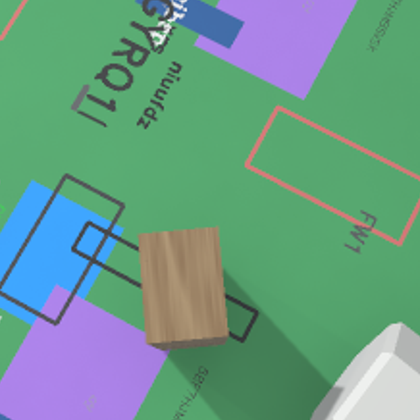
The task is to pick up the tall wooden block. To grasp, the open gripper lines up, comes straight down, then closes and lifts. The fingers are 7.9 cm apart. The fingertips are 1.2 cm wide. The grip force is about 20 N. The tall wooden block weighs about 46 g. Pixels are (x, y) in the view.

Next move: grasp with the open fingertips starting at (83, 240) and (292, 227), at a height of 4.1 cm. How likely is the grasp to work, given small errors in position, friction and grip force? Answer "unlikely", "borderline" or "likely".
unlikely
